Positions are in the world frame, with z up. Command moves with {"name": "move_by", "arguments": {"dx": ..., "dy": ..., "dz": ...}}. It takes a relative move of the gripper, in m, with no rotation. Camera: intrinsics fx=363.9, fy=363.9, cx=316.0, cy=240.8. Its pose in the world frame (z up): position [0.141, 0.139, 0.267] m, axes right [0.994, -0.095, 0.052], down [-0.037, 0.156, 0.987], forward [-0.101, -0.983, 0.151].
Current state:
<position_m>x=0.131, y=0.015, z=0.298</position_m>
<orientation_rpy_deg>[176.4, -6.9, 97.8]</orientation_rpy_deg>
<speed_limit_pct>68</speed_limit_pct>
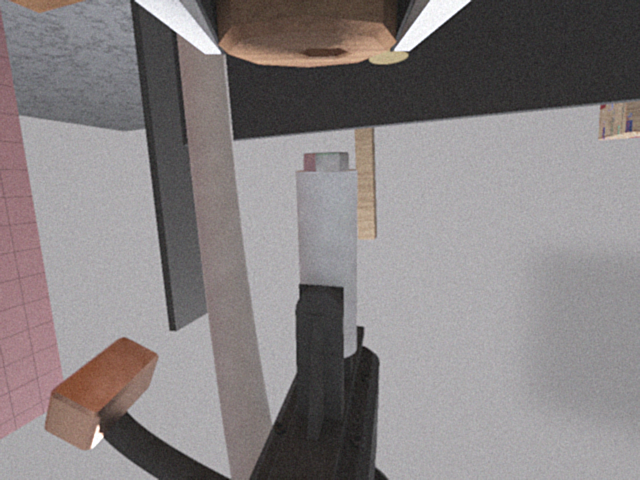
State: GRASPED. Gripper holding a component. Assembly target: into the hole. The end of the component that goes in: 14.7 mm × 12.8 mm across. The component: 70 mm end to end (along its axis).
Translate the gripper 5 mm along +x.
{"name": "move_by", "arguments": {"dx": 0.005, "dy": 0.000, "dz": 0.000}}

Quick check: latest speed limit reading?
68%
